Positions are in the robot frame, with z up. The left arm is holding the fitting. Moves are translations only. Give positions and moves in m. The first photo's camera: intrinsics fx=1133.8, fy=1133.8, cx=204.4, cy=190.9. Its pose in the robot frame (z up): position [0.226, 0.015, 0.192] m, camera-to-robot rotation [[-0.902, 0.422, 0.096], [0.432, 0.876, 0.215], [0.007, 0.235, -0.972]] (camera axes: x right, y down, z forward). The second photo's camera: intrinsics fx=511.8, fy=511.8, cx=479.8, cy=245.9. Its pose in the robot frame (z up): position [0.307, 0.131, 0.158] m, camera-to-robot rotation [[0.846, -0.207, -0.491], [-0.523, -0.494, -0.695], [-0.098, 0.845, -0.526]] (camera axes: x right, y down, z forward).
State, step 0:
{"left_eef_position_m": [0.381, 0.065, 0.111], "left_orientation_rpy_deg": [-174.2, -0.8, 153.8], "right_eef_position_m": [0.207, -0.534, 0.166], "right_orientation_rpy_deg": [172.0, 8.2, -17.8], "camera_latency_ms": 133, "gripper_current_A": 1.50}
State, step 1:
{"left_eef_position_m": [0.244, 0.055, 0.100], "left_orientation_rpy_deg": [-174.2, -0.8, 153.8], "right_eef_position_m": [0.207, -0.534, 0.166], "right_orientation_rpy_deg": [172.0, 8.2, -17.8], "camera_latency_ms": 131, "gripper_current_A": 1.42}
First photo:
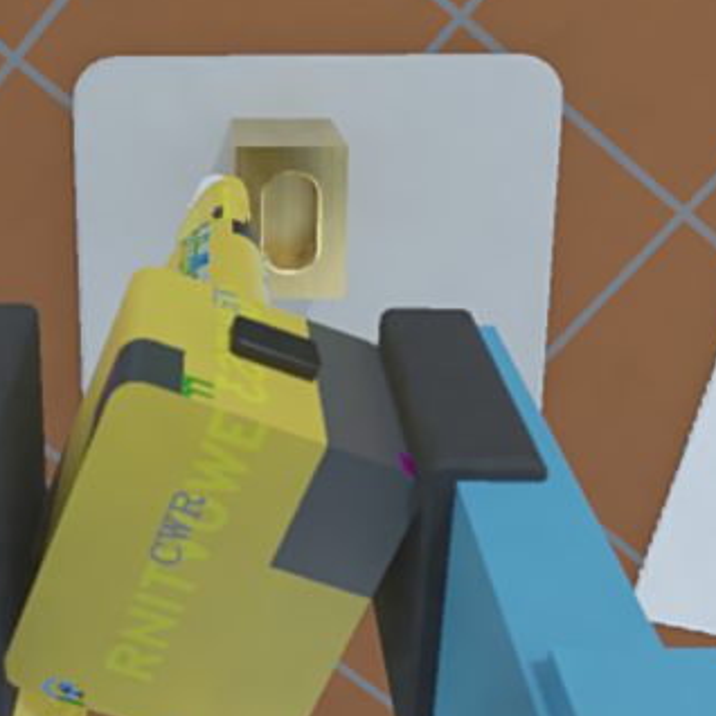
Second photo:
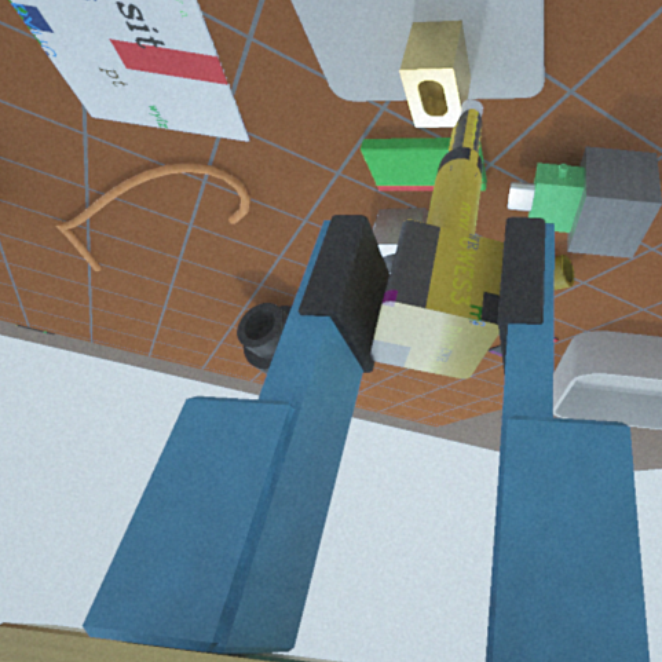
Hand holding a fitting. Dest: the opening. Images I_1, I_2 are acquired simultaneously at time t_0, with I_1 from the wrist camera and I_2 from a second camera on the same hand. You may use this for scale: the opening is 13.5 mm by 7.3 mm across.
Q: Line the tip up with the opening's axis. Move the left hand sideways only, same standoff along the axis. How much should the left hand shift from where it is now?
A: [-0.009, 0.007, 0.000]

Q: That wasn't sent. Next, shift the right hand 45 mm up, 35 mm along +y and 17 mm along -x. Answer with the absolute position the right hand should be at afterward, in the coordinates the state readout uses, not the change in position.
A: [0.190, -0.499, 0.211]
